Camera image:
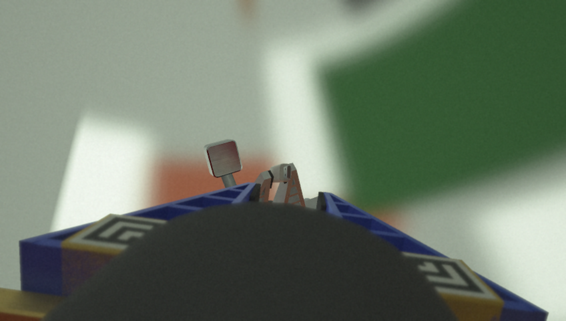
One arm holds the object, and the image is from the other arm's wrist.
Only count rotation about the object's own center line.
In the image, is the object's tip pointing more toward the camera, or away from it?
Toward
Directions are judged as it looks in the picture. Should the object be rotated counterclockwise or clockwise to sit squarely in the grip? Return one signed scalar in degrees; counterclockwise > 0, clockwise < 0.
19
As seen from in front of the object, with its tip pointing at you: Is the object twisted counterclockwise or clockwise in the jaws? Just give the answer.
Clockwise
